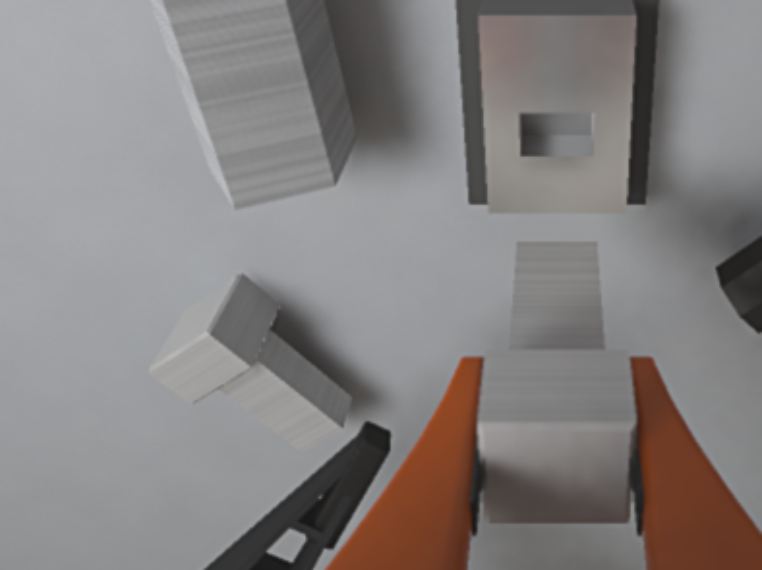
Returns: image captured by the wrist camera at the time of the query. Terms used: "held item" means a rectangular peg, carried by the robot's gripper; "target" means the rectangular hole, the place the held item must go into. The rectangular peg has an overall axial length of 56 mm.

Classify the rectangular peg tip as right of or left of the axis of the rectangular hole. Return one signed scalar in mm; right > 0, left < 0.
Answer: 0.1
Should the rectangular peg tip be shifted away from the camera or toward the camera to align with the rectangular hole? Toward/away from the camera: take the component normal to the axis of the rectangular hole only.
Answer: Toward
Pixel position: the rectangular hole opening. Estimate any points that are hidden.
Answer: (556, 135)
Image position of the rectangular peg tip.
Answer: (556, 263)
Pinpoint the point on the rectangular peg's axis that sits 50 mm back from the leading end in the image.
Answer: (556, 449)
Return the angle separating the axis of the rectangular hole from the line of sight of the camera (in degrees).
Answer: 30 deg
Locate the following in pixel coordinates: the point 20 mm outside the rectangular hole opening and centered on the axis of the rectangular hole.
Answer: (556, 179)
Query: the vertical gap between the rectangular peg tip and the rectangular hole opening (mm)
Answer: 26.6 mm
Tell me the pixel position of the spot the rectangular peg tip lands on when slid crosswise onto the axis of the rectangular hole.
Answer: (556, 195)
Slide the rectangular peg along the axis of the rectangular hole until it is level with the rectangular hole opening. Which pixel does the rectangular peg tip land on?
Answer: (556, 197)
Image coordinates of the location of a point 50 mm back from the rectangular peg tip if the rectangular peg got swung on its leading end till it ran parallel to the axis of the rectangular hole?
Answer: (556, 449)
